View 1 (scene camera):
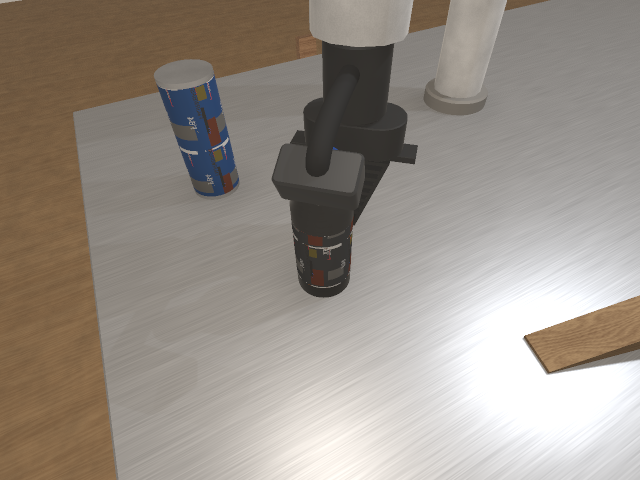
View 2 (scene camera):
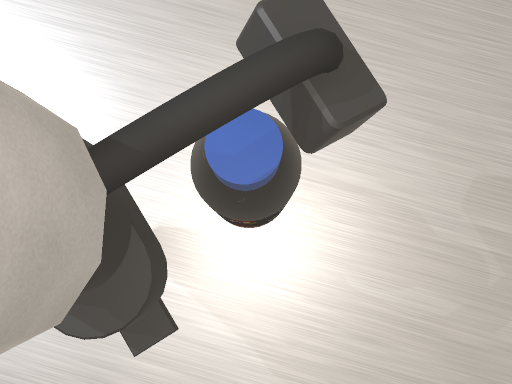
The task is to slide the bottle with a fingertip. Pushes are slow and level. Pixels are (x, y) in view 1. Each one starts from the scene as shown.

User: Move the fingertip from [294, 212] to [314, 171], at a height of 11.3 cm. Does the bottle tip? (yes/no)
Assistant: yes

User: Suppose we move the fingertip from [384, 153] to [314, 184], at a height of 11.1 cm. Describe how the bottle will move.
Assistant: It starts to tip over.
